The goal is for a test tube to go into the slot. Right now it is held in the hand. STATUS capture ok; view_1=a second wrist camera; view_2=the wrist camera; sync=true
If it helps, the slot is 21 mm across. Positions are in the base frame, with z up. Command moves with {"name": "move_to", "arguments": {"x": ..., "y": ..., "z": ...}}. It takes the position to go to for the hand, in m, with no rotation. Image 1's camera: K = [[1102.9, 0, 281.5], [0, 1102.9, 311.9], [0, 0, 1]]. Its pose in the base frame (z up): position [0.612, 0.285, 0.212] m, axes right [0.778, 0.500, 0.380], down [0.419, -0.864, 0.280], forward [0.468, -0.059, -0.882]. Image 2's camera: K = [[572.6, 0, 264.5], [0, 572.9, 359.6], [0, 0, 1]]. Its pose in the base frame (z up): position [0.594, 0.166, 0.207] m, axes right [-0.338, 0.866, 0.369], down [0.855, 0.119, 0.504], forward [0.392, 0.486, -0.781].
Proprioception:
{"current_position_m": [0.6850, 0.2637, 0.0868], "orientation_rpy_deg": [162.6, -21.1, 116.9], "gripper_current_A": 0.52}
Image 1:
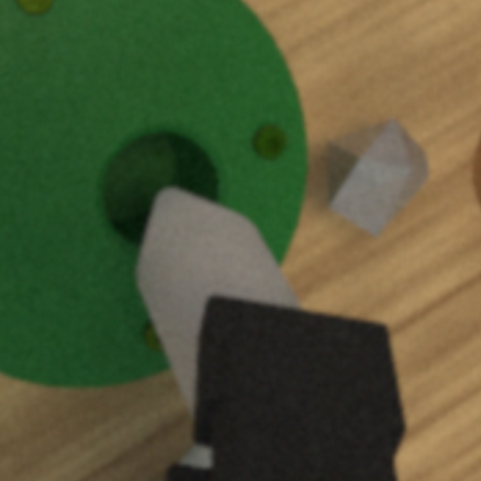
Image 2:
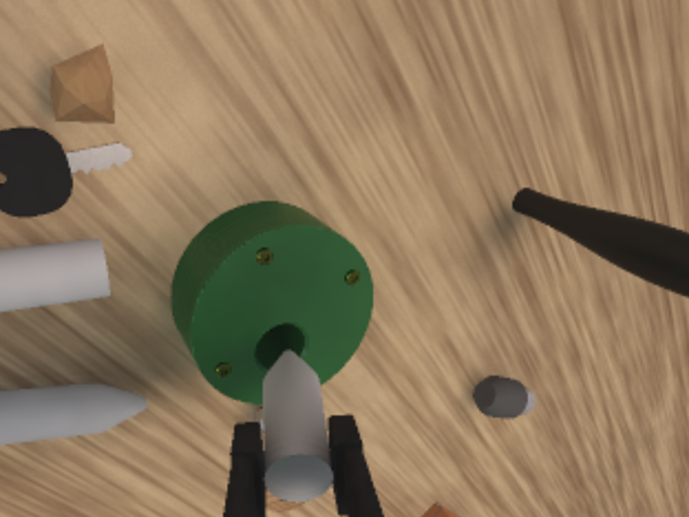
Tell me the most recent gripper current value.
0.52 A
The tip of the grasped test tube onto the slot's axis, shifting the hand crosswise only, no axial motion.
{"name": "move_to", "arguments": {"x": 0.6858, "y": 0.2641, "z": 0.0868}}
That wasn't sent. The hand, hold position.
{"name": "move_to", "arguments": {"x": 0.6850, "y": 0.2637, "z": 0.0868}}
